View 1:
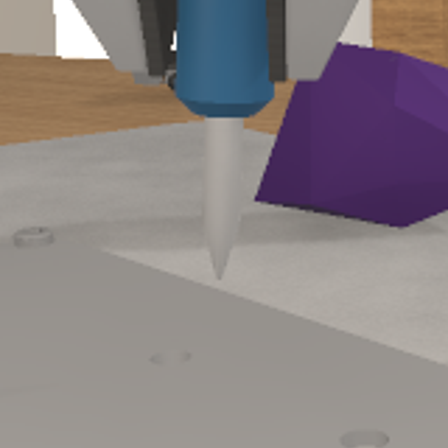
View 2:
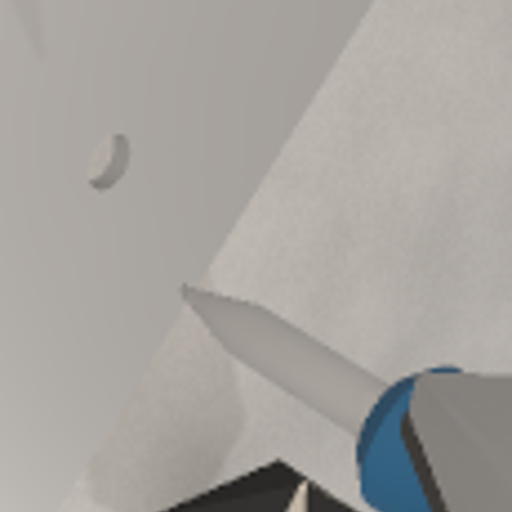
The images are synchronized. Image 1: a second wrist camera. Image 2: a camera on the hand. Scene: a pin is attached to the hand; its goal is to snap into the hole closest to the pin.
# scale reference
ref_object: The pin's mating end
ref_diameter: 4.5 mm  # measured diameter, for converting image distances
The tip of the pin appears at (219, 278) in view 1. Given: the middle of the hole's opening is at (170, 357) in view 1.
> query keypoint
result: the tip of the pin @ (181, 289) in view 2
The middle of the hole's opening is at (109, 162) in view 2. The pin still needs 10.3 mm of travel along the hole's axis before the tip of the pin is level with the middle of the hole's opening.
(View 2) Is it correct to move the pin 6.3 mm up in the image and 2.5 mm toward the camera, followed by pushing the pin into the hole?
Not yet. Tilt the pin's tail end 3.2° up in the image and 2.4° toward the camera, pivoting on its tip. Then make that move, and push it straight in.
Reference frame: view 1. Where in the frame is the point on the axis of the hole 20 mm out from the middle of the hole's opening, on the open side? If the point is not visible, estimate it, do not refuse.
(163, 196)
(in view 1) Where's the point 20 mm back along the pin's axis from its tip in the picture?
(224, 111)
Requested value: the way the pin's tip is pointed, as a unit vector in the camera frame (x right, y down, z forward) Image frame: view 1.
[-0.05, 0.99, 0.13]
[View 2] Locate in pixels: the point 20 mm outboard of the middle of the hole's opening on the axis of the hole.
(302, 258)
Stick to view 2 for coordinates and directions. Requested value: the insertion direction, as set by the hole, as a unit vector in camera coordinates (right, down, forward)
[-0.61, -0.33, 0.72]
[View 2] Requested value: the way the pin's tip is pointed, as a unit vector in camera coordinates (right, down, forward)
[-0.61, -0.40, 0.69]
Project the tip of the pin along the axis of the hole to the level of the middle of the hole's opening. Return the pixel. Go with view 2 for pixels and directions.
(90, 238)
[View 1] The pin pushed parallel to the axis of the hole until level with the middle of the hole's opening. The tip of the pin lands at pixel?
(222, 362)
